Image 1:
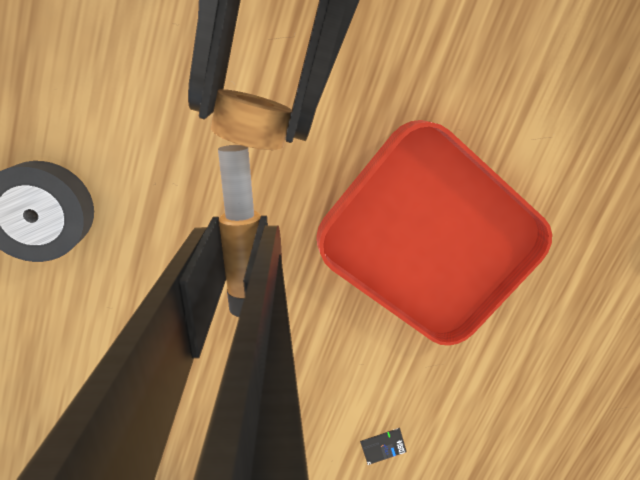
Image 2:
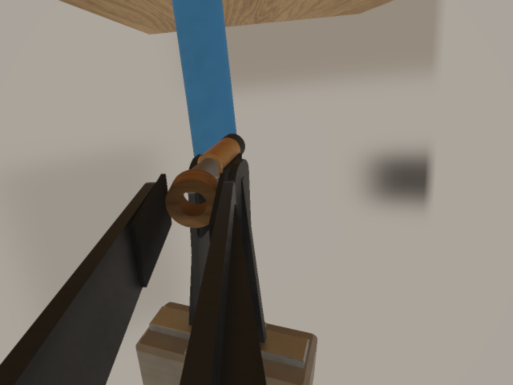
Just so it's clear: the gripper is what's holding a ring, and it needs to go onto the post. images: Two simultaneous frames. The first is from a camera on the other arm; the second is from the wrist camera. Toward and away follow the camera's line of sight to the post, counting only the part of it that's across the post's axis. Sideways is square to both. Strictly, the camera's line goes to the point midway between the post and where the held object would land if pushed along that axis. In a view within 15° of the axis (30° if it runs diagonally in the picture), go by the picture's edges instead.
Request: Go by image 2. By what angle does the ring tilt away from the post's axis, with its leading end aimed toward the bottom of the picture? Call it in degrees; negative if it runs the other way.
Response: -12

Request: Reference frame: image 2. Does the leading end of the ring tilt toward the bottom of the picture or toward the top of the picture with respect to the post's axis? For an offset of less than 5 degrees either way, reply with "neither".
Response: Up

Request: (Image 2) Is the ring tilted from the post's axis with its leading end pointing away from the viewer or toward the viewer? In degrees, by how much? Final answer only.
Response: Away, 13 degrees

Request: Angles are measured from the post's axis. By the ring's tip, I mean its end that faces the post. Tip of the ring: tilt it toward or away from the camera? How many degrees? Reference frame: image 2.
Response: Toward, 13°

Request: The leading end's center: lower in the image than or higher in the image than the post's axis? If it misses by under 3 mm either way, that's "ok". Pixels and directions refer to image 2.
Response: Lower

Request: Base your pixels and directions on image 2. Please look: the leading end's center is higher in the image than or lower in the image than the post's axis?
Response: Lower

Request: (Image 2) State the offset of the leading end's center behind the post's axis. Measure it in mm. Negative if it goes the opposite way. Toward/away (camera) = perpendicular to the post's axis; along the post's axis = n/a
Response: -1.9

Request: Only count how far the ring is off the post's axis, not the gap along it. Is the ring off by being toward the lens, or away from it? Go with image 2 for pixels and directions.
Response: Toward the lens, 1.9 mm.

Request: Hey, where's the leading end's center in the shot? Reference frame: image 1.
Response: (247, 138)

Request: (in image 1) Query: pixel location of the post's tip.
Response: (233, 148)

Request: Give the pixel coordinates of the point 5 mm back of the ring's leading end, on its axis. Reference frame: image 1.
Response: (251, 119)

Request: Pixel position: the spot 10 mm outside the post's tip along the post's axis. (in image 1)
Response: (229, 109)

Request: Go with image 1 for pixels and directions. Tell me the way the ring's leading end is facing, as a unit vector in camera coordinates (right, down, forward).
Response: [-0.27, 0.89, 0.38]

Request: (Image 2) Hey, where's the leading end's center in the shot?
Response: (196, 192)

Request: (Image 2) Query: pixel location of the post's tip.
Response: (189, 184)

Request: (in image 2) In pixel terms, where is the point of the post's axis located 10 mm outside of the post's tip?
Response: (177, 195)

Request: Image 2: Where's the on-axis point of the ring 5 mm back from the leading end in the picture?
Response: (194, 198)

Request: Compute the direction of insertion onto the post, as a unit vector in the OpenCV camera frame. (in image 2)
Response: [0.29, -0.41, 0.87]

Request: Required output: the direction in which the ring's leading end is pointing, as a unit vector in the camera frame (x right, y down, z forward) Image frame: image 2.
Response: [-0.01, -0.42, 0.91]

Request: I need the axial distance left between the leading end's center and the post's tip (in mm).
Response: 2.9 mm

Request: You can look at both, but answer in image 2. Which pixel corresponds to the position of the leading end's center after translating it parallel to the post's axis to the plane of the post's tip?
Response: (199, 189)

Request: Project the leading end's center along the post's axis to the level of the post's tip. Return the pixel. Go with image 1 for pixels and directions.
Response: (248, 148)
